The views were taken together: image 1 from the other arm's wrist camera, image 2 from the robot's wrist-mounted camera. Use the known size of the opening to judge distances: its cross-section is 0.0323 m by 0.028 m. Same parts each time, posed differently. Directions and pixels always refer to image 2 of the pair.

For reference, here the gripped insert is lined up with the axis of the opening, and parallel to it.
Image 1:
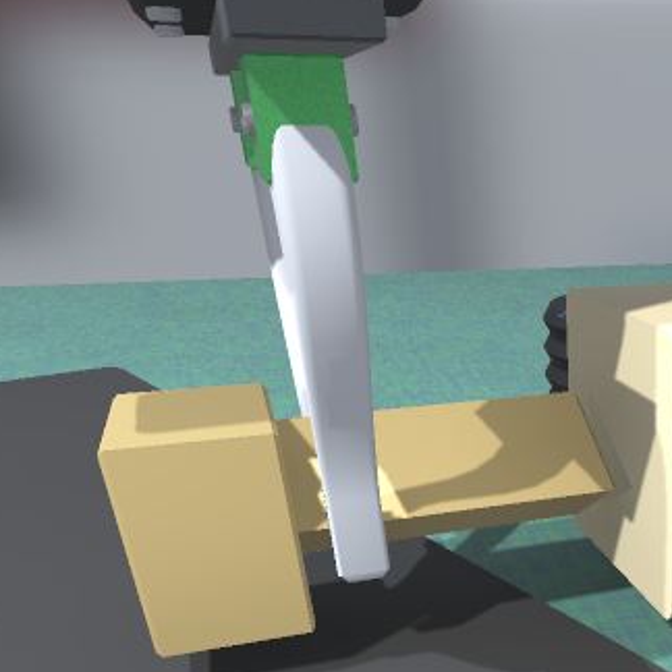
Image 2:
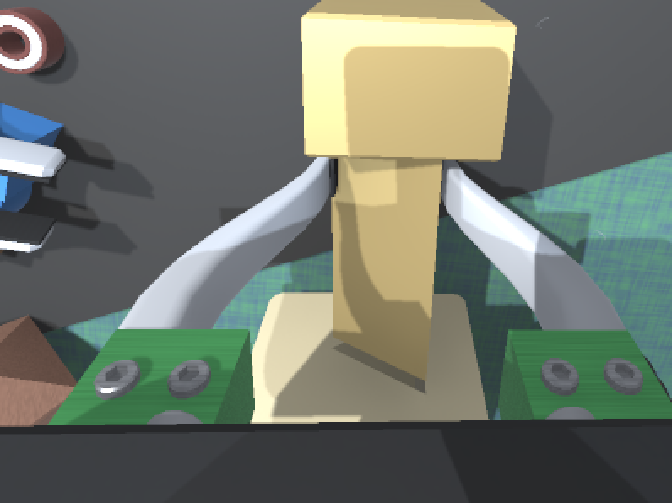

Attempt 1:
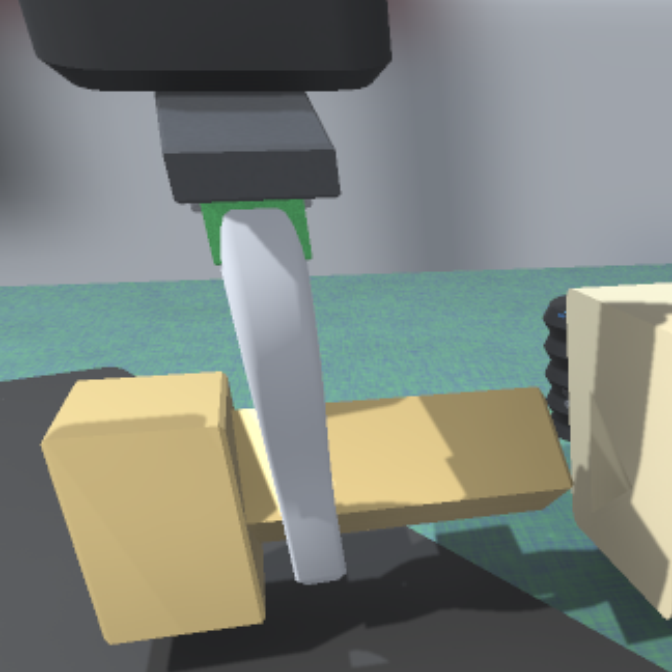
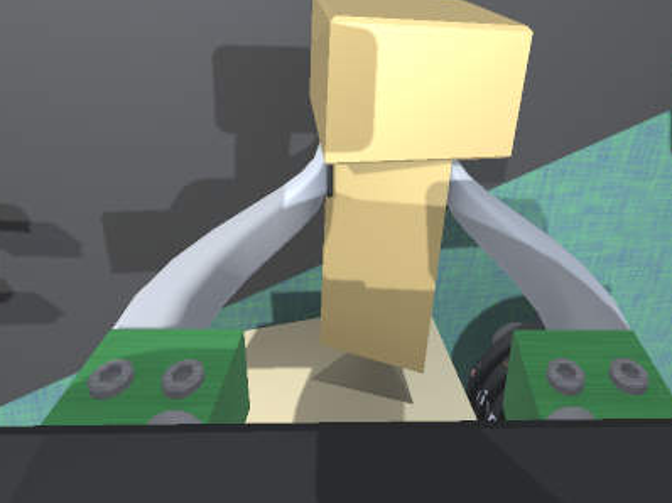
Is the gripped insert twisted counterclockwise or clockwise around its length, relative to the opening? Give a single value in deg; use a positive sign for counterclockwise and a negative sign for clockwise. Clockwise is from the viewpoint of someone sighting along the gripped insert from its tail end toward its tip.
-1
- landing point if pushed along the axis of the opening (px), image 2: [378, 367]

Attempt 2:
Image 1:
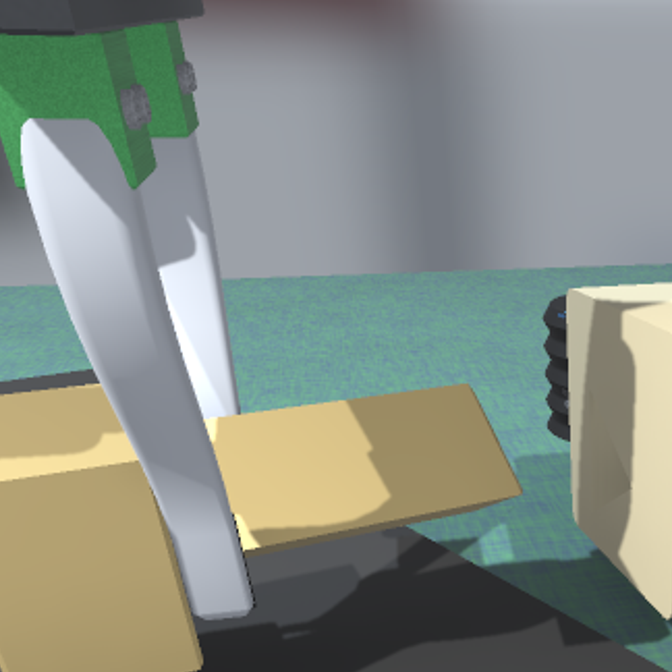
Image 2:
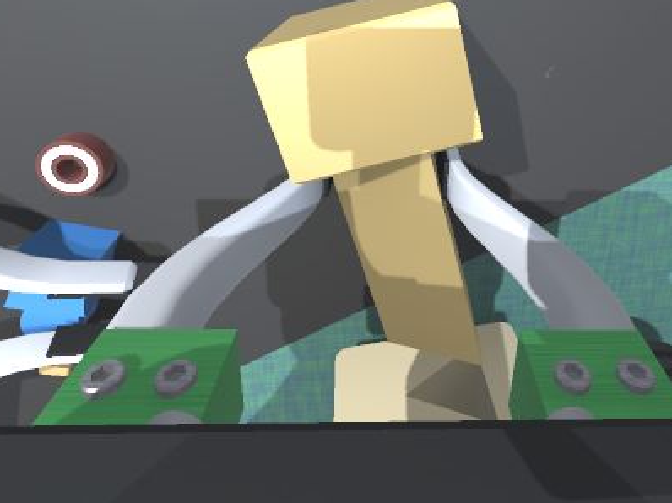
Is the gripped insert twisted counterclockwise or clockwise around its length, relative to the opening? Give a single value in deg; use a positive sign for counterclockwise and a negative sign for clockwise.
-5
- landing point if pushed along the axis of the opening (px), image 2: [450, 400]

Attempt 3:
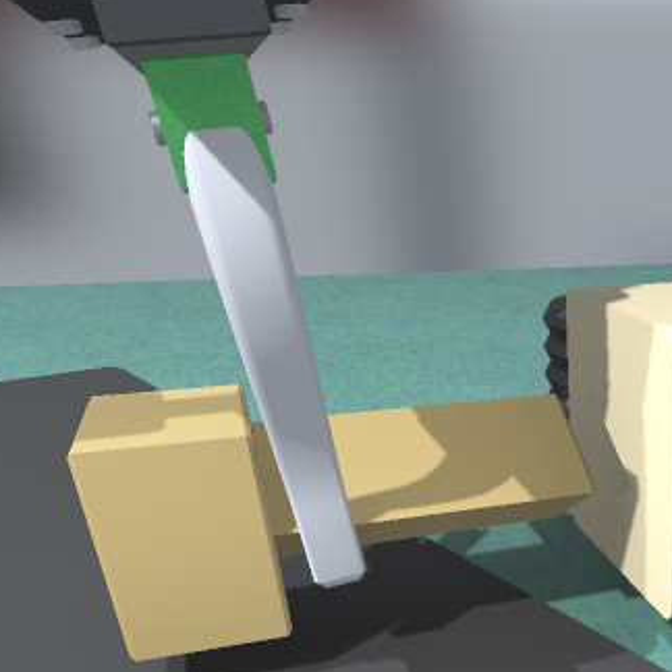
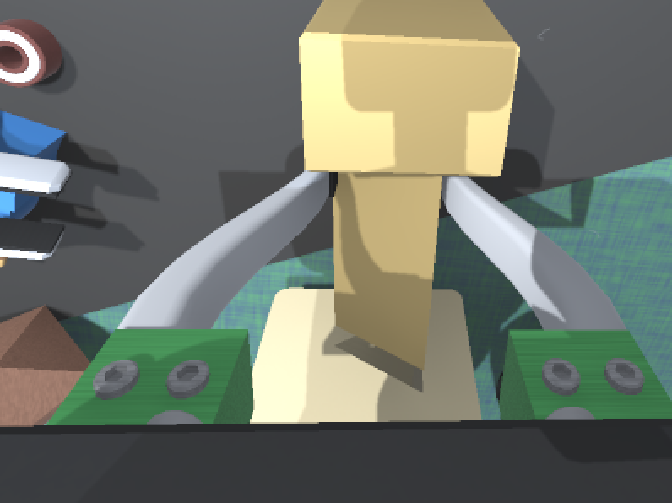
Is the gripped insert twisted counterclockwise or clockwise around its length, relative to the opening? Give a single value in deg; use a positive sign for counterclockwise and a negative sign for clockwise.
0
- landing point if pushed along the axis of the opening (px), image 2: [392, 345]

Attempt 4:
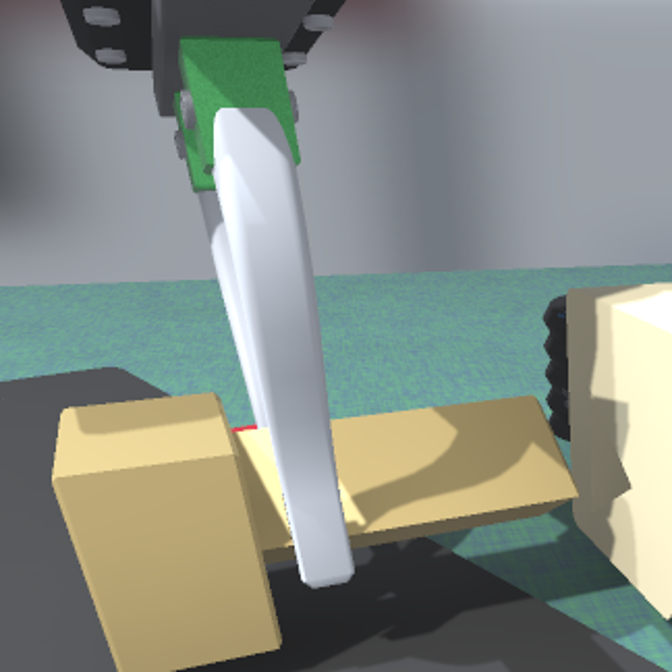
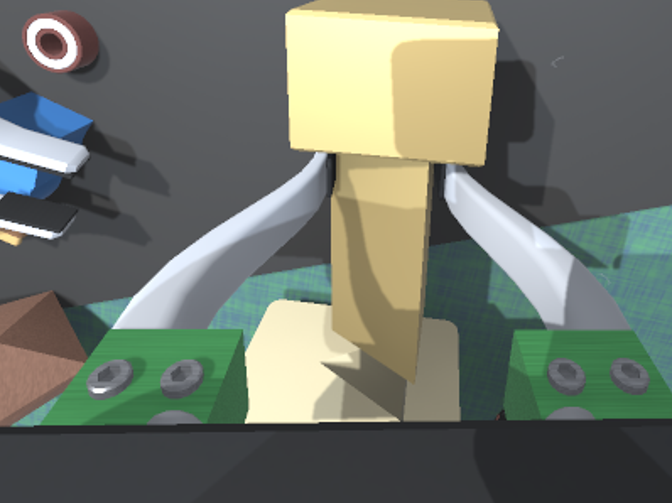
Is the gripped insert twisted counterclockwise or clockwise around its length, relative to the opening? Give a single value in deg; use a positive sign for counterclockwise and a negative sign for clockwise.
-2
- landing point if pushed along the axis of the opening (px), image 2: [387, 369]

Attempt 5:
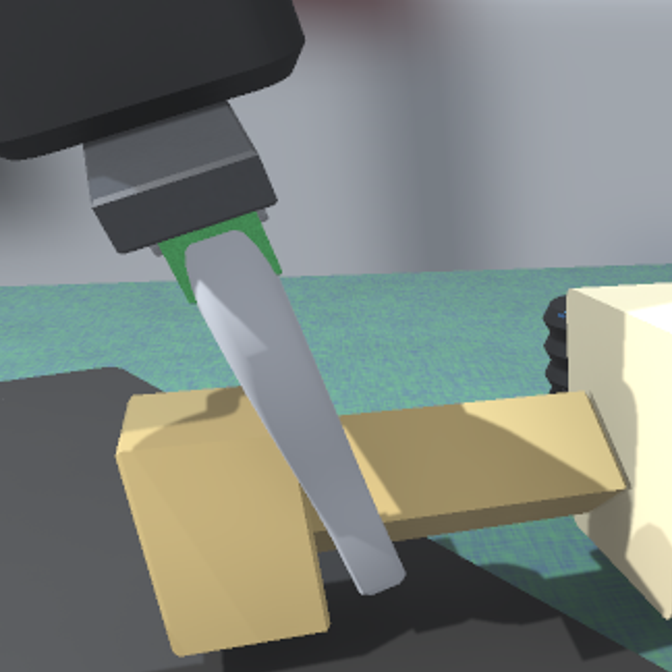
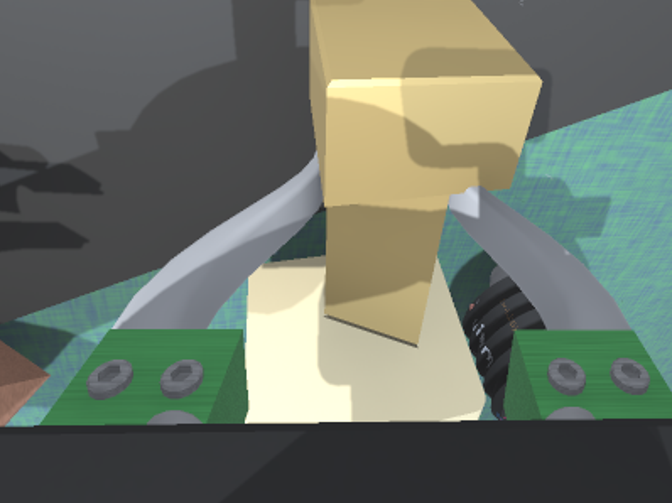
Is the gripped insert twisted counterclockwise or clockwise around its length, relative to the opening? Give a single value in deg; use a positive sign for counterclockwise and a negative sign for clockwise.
0
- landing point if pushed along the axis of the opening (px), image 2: [379, 307]
